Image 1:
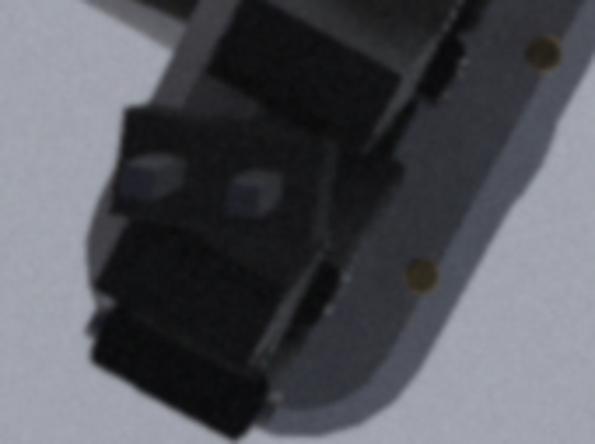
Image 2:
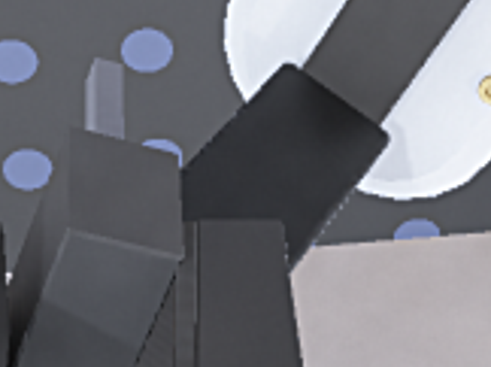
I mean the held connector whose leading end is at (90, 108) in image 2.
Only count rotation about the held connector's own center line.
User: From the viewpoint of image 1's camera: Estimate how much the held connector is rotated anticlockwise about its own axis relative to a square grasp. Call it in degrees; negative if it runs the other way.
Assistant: 19
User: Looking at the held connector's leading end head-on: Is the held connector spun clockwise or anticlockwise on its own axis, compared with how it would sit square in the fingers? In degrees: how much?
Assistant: 19° anticlockwise
